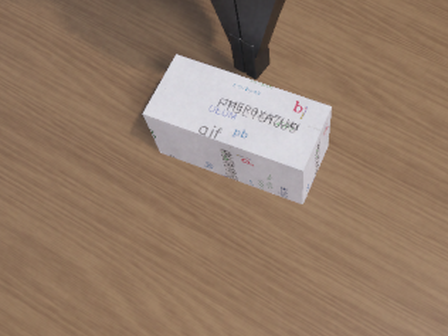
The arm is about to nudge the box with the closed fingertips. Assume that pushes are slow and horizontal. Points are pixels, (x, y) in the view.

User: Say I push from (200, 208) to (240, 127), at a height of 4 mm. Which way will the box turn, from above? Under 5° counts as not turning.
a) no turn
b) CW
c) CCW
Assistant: b

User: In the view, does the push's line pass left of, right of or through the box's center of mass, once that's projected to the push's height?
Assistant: Left of it

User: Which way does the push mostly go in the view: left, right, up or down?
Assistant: up
